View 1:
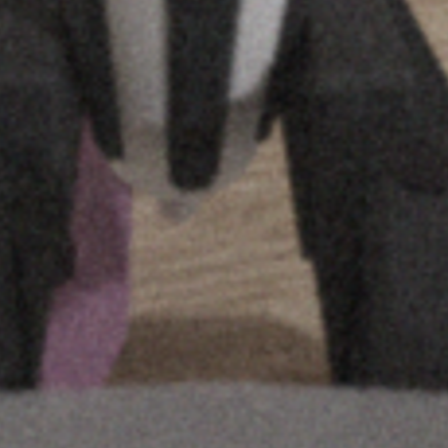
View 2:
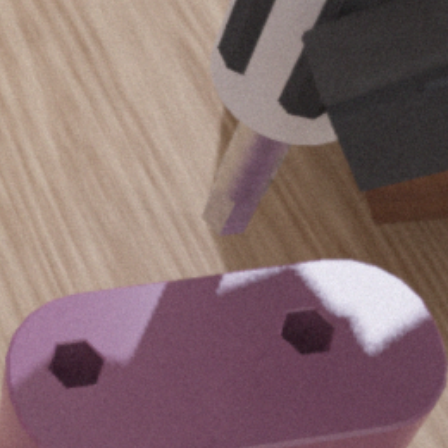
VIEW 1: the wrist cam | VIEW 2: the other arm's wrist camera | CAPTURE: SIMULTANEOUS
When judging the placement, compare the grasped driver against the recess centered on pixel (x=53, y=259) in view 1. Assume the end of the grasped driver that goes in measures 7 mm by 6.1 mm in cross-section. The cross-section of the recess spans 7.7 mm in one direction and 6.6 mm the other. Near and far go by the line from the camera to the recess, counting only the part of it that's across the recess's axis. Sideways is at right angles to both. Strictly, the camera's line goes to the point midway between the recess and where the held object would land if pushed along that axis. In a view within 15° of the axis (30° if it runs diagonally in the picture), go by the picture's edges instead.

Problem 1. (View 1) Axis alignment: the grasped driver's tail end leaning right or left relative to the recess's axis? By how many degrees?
7.5 degrees left

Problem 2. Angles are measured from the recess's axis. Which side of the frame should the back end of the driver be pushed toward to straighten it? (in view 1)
Right

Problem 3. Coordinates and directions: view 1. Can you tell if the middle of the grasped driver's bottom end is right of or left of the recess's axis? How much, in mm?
17.4 mm right

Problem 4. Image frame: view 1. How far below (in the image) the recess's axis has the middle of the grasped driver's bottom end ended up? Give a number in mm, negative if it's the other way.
-7.4

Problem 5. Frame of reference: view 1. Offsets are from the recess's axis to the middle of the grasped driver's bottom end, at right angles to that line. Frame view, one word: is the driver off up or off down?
up

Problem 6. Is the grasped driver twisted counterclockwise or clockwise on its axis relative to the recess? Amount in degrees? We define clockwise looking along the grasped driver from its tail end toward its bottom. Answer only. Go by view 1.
0.0 degrees

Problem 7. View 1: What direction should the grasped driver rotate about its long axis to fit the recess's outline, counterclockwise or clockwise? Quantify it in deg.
0.0 degrees
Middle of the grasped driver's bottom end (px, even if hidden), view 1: (178, 200)
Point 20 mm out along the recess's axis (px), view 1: (58, 221)
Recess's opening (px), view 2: (308, 330)
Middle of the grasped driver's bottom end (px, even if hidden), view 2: (225, 216)
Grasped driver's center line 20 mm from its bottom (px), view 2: (260, 142)
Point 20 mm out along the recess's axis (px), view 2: (347, 248)
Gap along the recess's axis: 4.0 mm
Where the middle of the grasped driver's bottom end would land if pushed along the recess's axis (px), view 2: (219, 232)
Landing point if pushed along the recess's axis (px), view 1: (174, 208)

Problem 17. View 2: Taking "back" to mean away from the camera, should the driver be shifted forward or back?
forward

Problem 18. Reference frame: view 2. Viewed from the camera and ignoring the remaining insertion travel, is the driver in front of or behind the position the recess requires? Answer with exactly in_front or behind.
behind
